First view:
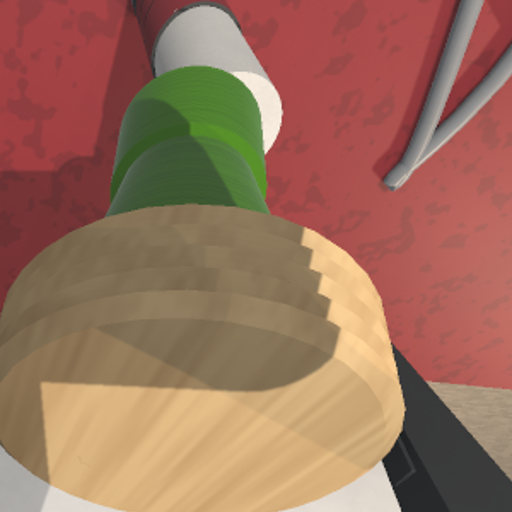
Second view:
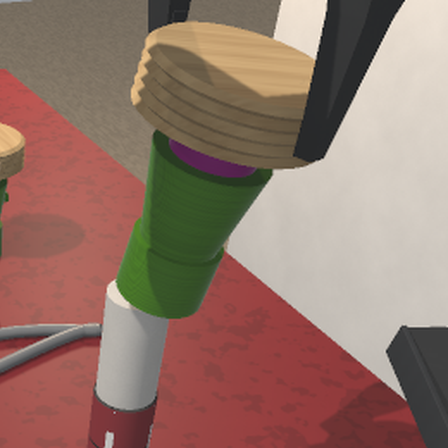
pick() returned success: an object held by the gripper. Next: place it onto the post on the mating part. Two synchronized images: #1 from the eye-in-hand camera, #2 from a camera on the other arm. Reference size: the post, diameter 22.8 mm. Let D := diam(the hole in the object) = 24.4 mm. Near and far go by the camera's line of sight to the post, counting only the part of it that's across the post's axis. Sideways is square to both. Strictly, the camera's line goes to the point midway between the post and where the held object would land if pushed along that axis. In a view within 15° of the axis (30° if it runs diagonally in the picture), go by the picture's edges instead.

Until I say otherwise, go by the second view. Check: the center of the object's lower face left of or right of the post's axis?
right
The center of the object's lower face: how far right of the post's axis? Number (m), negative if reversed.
0.0061
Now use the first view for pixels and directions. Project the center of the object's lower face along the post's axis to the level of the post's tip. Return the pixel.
[184, 125]
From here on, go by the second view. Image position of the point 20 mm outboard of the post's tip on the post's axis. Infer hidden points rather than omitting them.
[147, 240]
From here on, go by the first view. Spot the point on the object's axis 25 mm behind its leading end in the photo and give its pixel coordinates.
[184, 213]
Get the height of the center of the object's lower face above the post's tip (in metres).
0.0062 m
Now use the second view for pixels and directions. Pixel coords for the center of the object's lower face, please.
[158, 290]
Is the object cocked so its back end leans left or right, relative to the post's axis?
right
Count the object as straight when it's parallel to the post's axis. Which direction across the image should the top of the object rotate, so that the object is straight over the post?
Left
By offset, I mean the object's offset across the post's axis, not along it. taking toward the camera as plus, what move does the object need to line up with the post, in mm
-7.7 mm
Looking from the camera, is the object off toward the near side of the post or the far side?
Near side
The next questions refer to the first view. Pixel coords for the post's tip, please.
[228, 128]
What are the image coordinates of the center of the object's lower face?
[188, 138]
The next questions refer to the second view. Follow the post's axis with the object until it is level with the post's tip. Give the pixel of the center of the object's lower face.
[155, 306]
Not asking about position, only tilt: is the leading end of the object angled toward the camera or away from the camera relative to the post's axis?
away
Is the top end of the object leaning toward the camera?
Yes
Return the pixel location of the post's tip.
[139, 292]
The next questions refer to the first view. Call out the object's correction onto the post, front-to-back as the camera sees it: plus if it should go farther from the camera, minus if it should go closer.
+5.6 mm
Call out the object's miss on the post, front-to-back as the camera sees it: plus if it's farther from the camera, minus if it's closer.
-5.6 mm
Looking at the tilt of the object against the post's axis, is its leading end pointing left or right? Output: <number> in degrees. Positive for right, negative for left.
10.8
